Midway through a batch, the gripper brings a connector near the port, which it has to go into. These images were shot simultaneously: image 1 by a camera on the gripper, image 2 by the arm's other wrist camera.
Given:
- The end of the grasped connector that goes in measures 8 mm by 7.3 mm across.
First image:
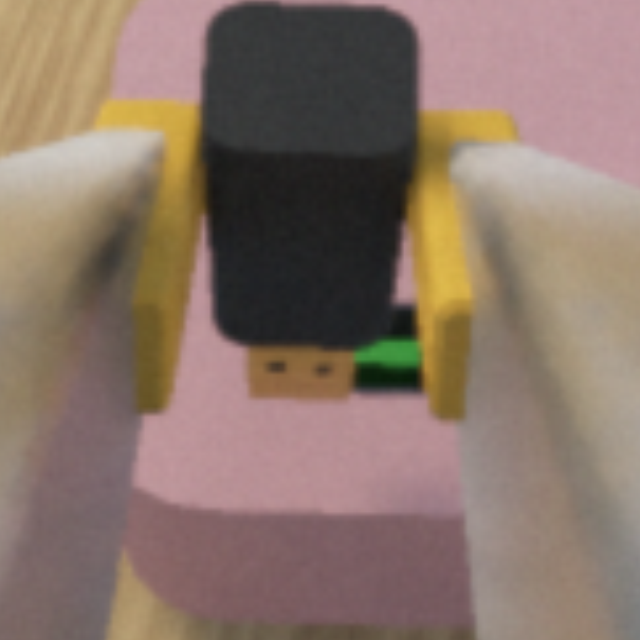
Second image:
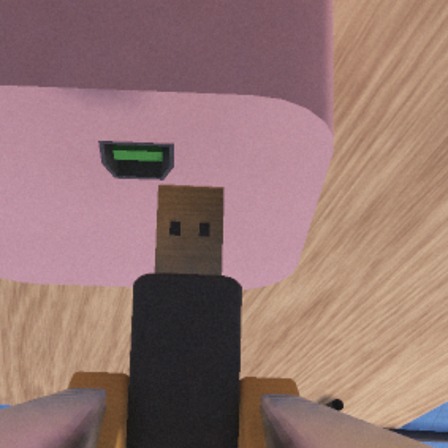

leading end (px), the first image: (300, 360)
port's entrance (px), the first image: (384, 347)
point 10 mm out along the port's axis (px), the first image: (391, 293)
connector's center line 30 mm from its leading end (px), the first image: (308, 144)
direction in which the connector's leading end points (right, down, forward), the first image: [-0.04, 0.51, 0.86]
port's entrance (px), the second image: (137, 161)
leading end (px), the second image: (190, 198)
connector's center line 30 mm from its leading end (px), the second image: (182, 434)
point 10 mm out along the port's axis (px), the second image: (134, 231)
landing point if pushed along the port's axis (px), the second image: (192, 141)
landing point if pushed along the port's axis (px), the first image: (298, 400)
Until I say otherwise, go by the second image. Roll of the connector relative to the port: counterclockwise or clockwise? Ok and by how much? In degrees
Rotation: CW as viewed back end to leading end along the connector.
0 degrees
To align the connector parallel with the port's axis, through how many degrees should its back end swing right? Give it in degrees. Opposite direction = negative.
0
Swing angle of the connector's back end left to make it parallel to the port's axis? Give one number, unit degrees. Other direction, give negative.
0
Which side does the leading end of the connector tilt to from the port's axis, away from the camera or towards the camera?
towards
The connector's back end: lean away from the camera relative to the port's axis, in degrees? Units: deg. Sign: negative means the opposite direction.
2
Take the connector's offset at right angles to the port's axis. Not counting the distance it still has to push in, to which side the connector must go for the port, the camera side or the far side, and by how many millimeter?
To the far side, 5.4 mm.
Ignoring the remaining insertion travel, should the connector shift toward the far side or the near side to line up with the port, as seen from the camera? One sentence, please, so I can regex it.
It should shift toward the far side.
